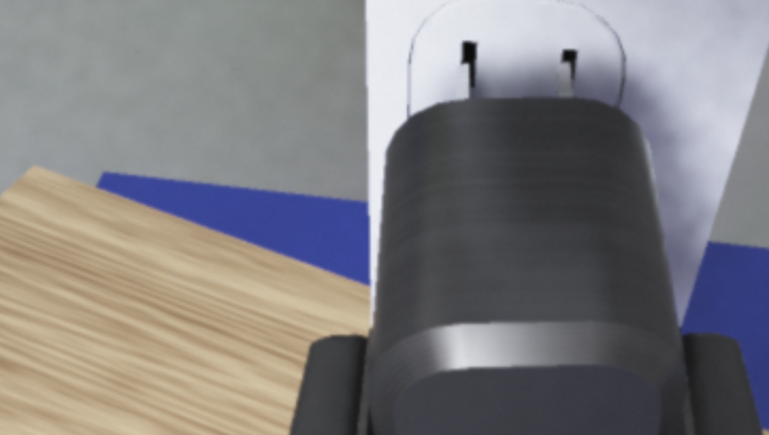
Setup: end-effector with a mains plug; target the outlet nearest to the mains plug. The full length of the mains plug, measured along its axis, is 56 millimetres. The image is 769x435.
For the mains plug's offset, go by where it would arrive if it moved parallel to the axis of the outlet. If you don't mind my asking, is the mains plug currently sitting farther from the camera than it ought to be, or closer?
farther
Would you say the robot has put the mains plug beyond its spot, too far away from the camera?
Yes
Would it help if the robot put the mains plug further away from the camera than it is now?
No
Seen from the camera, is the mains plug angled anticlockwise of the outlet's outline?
Yes
